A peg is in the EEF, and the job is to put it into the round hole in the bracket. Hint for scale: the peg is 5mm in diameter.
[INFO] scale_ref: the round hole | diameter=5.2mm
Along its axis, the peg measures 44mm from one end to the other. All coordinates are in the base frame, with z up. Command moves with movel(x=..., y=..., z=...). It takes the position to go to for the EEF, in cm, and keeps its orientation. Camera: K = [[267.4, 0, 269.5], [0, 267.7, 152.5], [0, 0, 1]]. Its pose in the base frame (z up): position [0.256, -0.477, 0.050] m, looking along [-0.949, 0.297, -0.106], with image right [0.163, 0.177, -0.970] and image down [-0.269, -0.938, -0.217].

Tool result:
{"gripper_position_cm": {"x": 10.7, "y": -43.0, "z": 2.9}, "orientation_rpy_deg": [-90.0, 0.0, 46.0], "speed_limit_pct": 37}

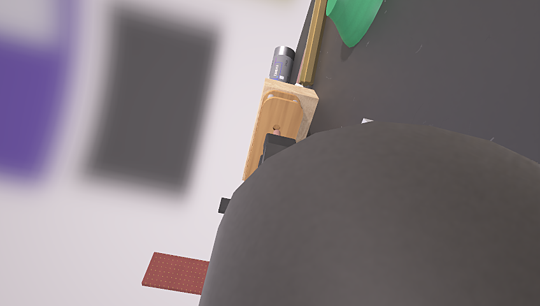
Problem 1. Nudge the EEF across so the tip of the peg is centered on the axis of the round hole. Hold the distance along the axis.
movel(x=10.7, y=-43.0, z=2.9)
